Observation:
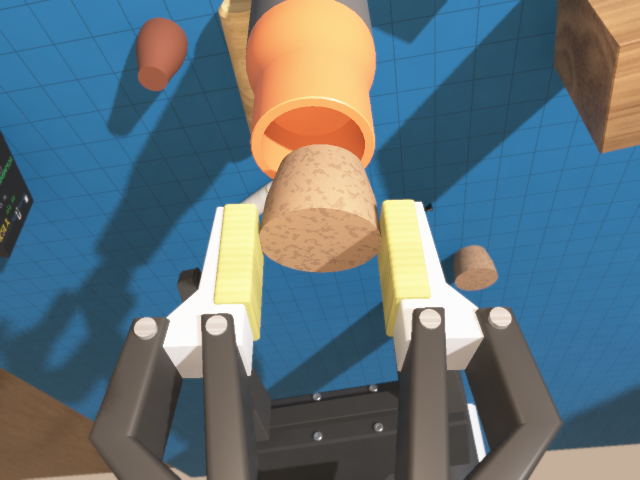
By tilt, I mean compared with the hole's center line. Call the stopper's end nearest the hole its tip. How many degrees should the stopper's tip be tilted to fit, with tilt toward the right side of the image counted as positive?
-3°
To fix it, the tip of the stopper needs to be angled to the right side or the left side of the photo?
It needs to be angled to the left side.
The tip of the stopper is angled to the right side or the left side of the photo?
It is angled to the right side.
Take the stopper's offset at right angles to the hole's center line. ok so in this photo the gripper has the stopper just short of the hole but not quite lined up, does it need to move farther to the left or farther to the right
farther to the left
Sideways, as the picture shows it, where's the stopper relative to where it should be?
Too far right
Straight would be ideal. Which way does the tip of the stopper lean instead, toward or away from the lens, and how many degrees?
Toward the lens, 5°
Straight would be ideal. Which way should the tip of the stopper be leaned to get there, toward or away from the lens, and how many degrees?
Away from the lens, 5°
